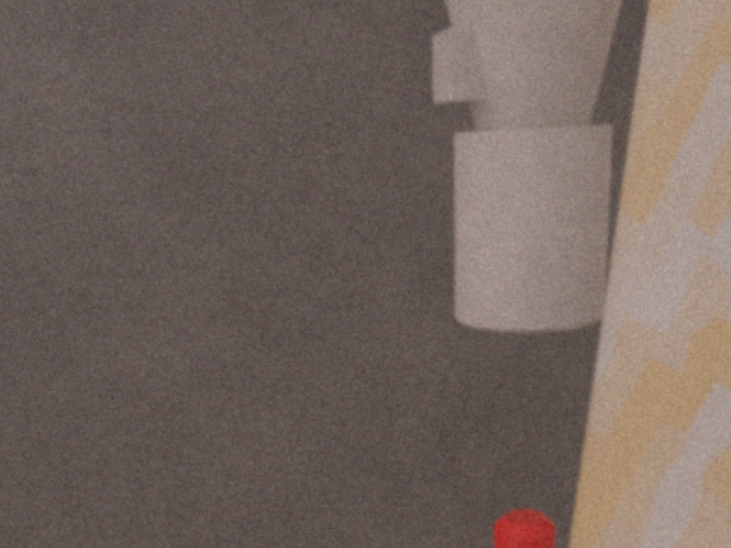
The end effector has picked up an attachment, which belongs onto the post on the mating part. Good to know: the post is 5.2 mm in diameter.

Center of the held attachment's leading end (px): (528, 318)
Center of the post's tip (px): (525, 516)
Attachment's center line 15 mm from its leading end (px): (531, 121)
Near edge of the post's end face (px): (524, 524)
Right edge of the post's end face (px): (545, 517)
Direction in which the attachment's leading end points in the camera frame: [0.05, 0.95, 0.31]
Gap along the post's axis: 17.4 mm
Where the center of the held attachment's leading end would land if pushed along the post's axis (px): (525, 516)

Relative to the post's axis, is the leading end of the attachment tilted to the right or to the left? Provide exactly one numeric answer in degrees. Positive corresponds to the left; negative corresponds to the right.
0
